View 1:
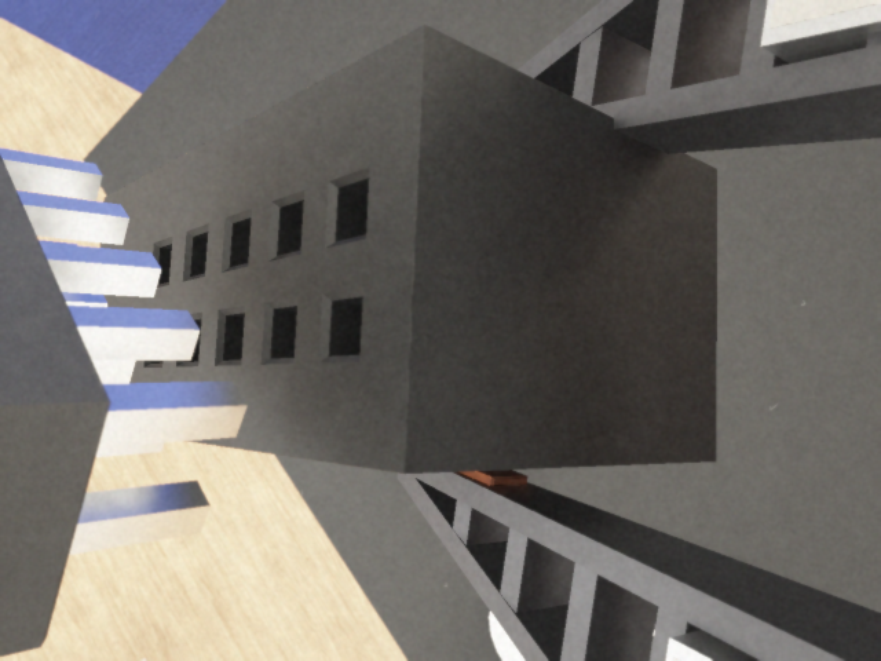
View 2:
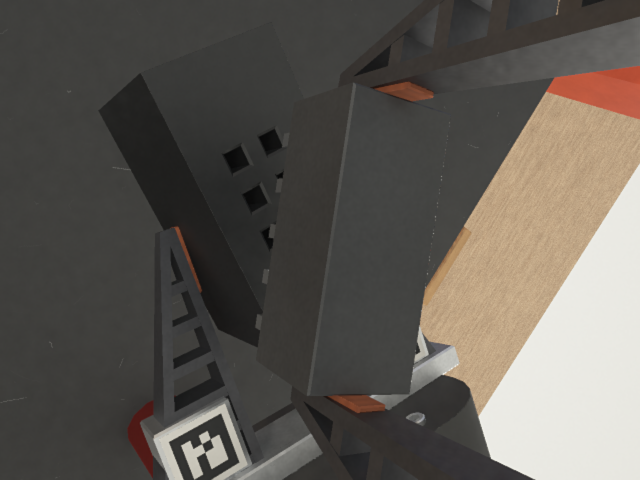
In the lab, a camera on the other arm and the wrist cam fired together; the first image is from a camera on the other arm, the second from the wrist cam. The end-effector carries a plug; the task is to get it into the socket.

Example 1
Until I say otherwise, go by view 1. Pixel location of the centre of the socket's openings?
(232, 288)
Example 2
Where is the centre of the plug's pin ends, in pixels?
(139, 320)
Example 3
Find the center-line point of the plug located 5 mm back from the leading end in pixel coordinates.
(69, 317)
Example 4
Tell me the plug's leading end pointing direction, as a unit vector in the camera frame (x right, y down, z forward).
[0.74, 0.03, 0.68]
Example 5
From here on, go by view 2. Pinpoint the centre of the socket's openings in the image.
(290, 225)
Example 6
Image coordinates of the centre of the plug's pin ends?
(295, 234)
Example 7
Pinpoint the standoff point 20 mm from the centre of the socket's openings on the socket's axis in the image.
(350, 227)
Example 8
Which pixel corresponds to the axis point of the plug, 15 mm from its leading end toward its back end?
(338, 240)
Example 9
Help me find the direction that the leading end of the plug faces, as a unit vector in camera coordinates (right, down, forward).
[-0.48, -0.07, 0.87]
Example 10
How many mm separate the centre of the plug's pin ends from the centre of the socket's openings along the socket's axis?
7.3 mm
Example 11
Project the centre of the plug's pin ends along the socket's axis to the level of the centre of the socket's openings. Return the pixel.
(276, 233)
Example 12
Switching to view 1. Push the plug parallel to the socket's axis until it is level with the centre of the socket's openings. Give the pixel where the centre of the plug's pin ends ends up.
(229, 329)
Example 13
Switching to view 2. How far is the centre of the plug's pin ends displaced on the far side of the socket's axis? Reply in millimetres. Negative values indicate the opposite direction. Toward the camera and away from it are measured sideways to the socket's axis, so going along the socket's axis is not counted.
-3.0
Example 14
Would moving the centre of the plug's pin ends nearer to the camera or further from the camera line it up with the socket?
Further
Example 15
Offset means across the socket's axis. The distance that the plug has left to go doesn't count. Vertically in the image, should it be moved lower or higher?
Higher
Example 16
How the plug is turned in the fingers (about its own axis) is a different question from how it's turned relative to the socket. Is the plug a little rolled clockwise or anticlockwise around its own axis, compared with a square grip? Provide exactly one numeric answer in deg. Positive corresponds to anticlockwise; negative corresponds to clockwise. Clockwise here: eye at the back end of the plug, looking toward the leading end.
0.2
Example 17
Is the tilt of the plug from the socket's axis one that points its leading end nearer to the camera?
No
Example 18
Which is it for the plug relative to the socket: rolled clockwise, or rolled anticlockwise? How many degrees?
Clockwise, 36.4 deg
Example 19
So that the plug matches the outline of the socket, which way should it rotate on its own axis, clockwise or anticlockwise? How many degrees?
Anticlockwise, 36.4 deg
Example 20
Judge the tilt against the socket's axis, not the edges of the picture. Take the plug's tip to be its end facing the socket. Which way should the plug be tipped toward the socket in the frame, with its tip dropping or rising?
dropping
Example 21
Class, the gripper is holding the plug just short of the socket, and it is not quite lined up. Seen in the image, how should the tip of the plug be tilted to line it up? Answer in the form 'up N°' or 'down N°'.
down 2.4°
